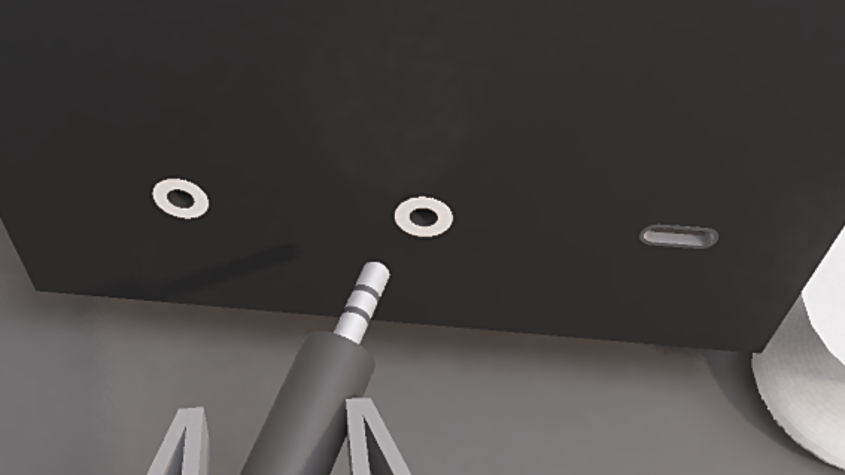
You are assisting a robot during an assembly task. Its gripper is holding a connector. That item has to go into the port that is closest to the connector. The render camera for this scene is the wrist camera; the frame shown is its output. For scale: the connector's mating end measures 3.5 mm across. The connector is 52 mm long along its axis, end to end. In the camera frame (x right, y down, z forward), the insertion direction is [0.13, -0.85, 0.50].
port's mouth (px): (423, 217)
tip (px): (377, 268)
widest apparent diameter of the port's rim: 29 px
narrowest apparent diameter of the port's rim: 20 px
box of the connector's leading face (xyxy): [369, 261, 386, 274]
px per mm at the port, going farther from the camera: 5.0
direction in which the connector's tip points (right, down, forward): [0.37, -0.82, 0.44]
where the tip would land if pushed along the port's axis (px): (384, 216)
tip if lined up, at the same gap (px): (418, 269)

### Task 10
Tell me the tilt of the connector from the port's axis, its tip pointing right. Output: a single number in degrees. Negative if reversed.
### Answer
14

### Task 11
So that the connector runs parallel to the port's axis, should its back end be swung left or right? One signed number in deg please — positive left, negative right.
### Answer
-14

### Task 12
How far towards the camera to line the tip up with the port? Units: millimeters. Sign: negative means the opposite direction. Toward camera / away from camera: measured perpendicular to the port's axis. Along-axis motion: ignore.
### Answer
0.6

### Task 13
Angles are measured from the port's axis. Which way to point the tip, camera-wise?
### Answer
Away from the camera.

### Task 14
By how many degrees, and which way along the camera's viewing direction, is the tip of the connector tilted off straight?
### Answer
2° toward the camera

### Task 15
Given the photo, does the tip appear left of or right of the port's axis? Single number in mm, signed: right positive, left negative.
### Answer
-5.2

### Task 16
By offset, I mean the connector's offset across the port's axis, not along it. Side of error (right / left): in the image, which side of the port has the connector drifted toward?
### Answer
Left
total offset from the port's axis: 5.2 mm
